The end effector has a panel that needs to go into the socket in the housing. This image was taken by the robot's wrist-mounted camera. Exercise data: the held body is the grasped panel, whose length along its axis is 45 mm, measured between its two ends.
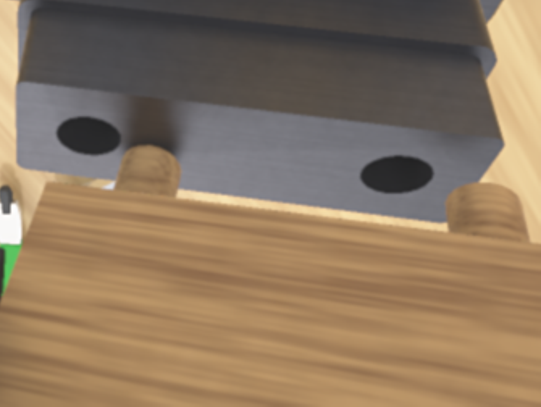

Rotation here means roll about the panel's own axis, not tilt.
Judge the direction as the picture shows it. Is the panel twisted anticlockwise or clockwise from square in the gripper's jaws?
anticlockwise

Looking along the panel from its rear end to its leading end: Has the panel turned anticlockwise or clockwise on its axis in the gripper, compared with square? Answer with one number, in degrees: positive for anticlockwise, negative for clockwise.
10

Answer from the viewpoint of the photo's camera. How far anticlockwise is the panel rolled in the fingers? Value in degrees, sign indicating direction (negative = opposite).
10

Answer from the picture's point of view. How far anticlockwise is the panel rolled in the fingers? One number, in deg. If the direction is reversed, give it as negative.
10
